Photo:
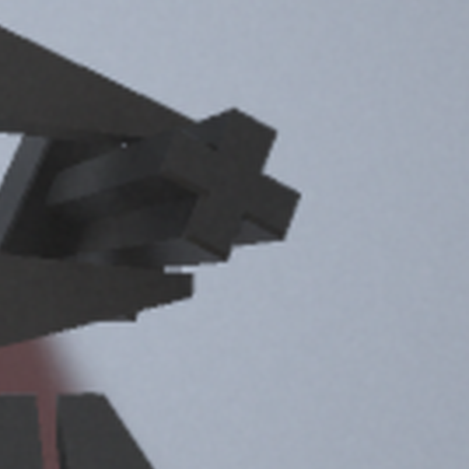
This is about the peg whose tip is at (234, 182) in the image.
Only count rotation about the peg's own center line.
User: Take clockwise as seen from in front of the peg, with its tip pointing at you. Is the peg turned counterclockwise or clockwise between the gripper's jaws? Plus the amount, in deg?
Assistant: clockwise, 21°
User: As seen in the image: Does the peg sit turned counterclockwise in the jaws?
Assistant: no
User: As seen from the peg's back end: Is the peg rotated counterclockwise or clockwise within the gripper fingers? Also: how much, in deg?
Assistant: counterclockwise, 21°
